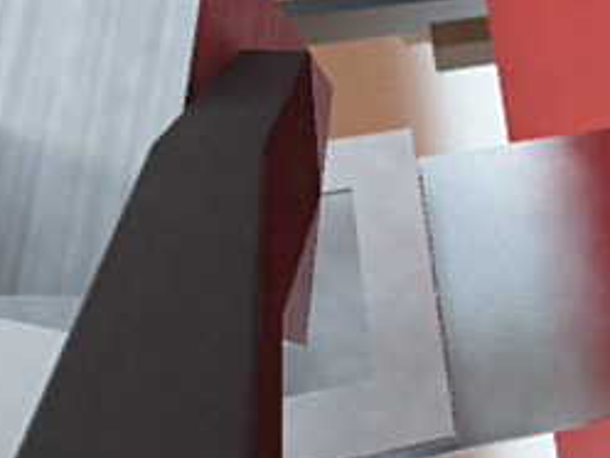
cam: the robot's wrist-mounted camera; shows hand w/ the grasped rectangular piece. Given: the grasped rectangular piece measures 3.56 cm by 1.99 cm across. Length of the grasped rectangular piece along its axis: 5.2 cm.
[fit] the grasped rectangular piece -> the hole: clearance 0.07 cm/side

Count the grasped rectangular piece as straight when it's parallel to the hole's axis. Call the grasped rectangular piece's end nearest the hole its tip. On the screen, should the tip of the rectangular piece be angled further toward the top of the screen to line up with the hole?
No
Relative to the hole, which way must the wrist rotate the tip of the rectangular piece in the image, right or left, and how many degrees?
Left, 3 degrees
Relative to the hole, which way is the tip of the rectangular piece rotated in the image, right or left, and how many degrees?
Right, 3 degrees
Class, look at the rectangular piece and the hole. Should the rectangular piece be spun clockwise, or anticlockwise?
anticlockwise
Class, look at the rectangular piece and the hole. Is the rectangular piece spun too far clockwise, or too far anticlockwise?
clockwise
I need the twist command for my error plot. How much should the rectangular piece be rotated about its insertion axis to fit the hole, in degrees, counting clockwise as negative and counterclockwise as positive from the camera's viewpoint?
12°
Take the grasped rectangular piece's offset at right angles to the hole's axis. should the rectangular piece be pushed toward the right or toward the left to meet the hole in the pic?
toward the left
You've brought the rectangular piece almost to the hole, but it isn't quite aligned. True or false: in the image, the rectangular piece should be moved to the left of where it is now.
True
